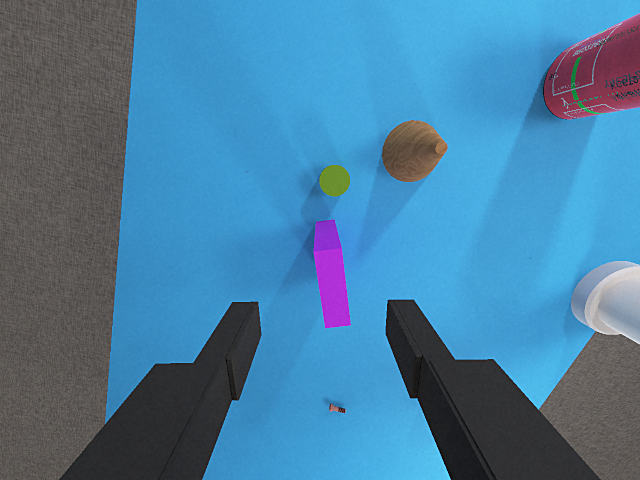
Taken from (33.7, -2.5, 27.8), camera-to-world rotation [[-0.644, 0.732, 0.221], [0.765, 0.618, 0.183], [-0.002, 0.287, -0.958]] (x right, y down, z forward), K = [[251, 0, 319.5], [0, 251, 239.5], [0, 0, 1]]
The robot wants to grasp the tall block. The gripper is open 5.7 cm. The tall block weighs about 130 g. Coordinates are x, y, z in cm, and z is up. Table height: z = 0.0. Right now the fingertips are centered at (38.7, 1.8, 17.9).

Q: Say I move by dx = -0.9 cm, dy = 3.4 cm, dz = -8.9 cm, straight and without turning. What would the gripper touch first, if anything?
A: The tall block

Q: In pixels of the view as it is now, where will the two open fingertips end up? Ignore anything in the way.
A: (326, 270) and (397, 269)

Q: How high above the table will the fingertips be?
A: 9.0 cm

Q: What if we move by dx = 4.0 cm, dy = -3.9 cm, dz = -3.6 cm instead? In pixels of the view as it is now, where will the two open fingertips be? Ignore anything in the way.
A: (181, 289) and (276, 288)

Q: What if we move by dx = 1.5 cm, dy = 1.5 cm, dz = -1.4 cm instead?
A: (272, 336) and (380, 335)
